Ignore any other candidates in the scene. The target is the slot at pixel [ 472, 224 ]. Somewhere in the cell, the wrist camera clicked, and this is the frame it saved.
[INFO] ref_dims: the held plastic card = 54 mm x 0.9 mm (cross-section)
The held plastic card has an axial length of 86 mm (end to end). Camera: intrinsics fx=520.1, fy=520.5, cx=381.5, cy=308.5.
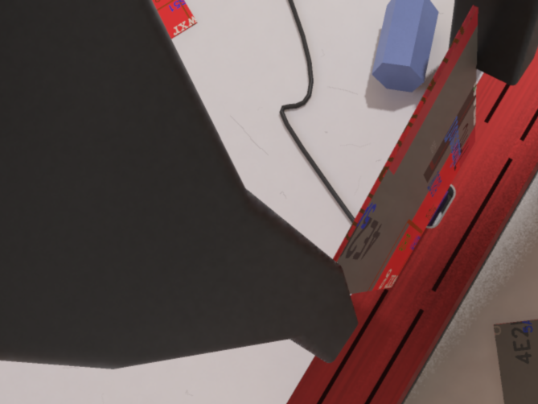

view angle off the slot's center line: 17°
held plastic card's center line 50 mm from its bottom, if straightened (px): (430, 152)
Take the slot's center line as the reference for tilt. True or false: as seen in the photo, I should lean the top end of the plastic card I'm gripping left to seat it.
False
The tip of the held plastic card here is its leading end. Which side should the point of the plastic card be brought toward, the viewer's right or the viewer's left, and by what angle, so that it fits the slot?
The viewer's left, 3°
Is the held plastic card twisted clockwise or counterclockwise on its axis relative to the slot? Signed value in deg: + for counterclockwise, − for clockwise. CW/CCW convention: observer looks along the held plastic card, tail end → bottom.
-1
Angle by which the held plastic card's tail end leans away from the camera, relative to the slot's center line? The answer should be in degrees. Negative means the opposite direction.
-11
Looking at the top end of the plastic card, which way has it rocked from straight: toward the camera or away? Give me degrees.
Toward the camera, 11°
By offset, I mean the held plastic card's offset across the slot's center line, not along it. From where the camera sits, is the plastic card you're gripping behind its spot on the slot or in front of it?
In front
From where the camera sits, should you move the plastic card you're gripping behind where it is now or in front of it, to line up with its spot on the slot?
Behind
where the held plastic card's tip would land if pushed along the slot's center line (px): (431, 227)
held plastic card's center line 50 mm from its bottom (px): (414, 192)
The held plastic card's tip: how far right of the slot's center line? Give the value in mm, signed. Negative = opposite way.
-14
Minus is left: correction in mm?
14 mm
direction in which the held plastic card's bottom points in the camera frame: [0.17, -0.06, 0.98]
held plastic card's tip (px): (431, 215)
